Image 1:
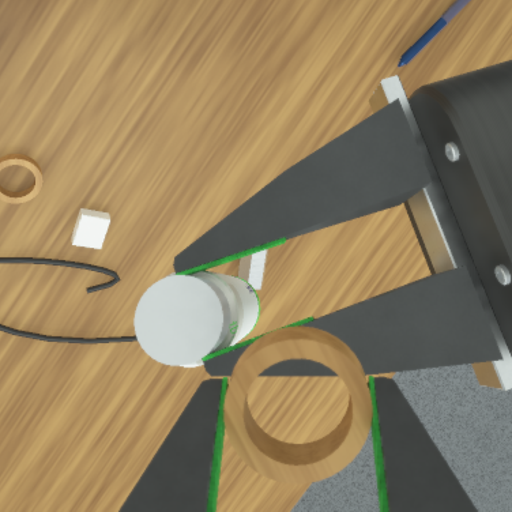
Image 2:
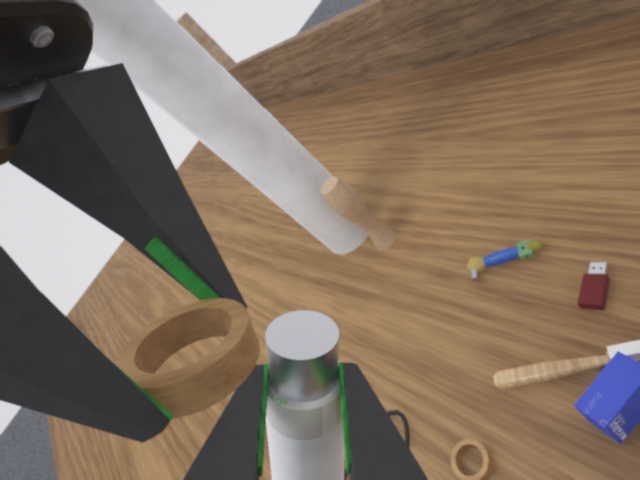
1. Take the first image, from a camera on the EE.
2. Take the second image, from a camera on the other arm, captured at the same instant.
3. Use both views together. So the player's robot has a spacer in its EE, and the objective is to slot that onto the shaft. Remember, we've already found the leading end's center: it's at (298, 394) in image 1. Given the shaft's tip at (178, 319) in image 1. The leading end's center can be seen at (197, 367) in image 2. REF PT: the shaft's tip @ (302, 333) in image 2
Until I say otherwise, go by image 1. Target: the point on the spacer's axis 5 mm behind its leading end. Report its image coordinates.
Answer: (298, 403)
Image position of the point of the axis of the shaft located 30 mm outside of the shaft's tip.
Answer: (149, 326)
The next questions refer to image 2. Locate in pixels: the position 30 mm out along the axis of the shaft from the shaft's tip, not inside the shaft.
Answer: (298, 244)
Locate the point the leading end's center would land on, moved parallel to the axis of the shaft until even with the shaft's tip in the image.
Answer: (203, 396)
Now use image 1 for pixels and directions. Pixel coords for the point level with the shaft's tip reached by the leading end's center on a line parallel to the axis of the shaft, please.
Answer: (298, 387)
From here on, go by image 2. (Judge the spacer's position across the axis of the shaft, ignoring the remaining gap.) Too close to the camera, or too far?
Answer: Too close.
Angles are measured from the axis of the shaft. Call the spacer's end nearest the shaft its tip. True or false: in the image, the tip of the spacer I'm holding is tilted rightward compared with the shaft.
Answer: True
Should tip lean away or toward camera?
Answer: away
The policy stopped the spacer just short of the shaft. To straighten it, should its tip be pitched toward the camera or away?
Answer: Its tip should be pitched away from the camera.
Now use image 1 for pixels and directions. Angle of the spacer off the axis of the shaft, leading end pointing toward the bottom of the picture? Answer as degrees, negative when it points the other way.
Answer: -14
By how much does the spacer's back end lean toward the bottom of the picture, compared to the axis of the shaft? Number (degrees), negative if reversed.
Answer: 14
